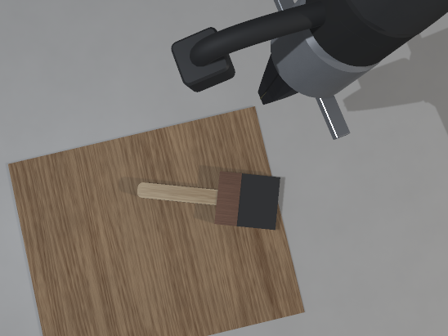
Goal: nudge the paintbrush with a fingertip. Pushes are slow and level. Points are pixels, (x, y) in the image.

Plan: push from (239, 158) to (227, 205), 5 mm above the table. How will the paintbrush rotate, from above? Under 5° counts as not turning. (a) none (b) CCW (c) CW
c
